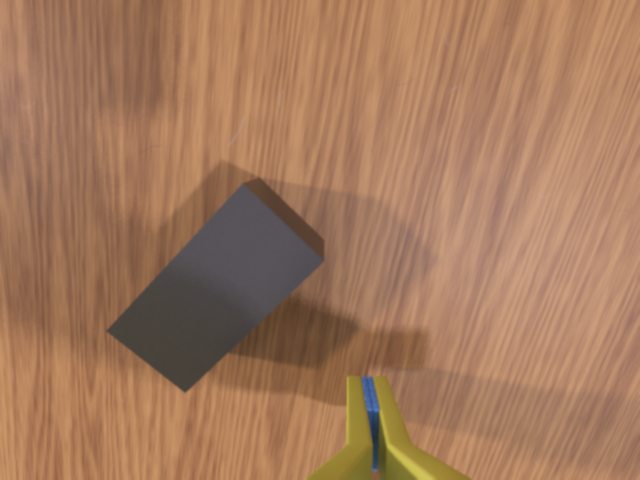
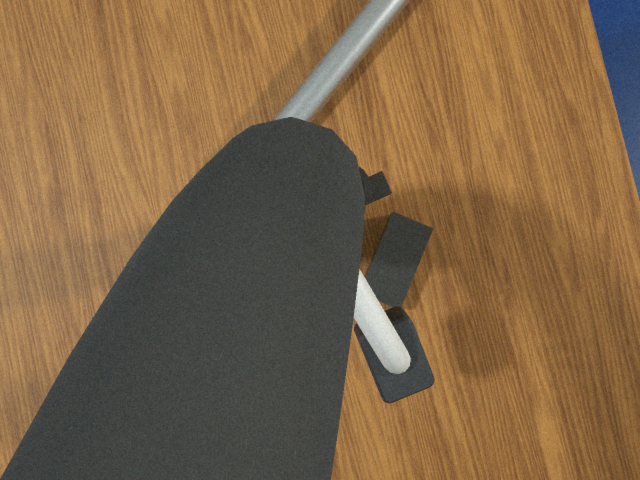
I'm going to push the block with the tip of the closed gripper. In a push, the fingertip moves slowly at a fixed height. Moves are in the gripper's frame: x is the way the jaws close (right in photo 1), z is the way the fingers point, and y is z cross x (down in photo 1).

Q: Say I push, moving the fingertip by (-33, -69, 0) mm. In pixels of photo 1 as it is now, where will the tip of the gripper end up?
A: (261, 211)

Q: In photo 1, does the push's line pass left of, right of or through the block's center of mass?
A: Right of it

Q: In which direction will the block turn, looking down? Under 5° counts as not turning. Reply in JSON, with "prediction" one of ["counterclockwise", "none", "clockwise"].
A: {"prediction": "counterclockwise"}

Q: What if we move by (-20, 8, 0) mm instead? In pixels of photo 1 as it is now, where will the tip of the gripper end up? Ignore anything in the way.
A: (310, 424)

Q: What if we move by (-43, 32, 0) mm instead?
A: (249, 476)
